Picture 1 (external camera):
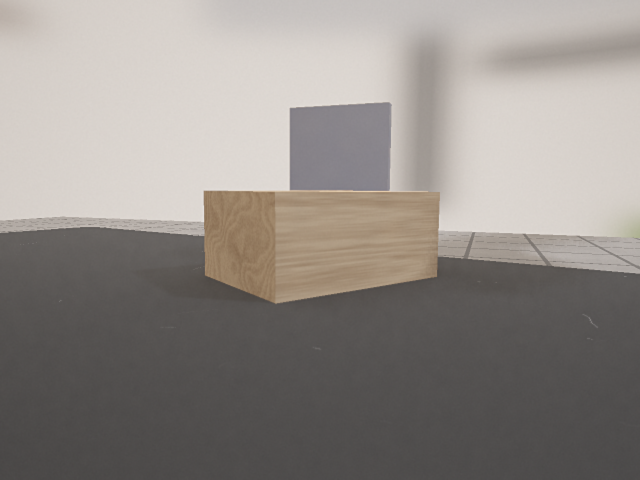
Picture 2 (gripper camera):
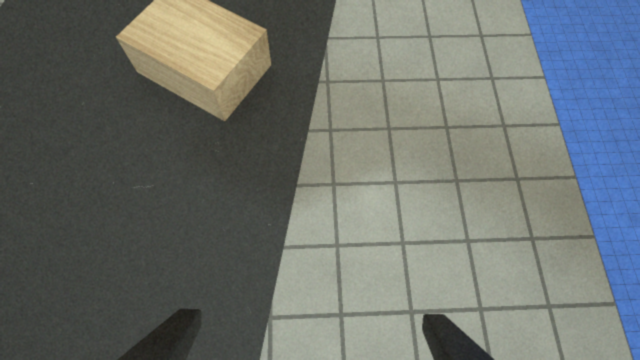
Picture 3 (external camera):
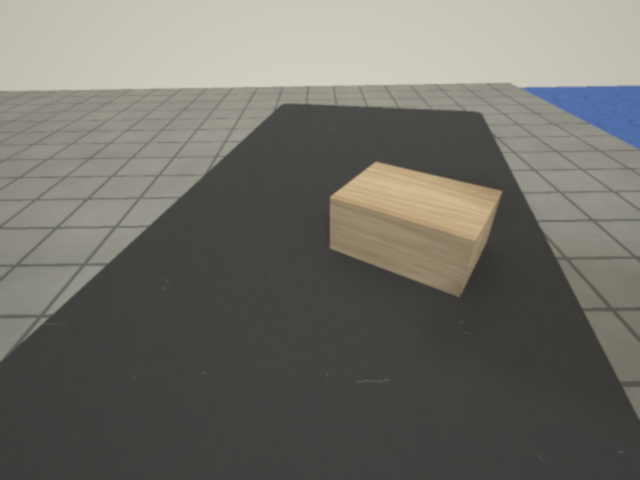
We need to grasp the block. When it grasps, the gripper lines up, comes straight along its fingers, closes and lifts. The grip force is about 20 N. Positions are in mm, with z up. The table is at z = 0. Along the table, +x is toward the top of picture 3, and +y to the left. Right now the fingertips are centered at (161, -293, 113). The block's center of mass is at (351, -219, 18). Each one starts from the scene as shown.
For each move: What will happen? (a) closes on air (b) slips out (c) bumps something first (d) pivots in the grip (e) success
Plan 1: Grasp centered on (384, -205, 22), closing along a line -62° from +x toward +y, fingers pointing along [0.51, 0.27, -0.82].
c
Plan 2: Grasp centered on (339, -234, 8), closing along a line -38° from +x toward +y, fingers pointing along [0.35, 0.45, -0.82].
e
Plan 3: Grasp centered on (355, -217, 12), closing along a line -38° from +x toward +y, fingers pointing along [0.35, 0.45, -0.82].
e
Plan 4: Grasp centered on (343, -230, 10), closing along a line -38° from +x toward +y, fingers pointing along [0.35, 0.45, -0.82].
e
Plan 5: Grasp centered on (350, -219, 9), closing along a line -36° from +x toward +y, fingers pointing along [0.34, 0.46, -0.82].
e
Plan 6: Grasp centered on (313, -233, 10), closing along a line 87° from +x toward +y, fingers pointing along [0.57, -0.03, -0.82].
b
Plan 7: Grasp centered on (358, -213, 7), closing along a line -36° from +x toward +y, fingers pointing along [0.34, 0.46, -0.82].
e
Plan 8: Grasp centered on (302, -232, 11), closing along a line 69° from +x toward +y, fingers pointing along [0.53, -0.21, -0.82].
a
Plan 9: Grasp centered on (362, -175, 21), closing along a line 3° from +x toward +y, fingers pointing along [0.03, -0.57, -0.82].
b
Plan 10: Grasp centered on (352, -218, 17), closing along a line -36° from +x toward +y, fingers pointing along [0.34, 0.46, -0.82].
e
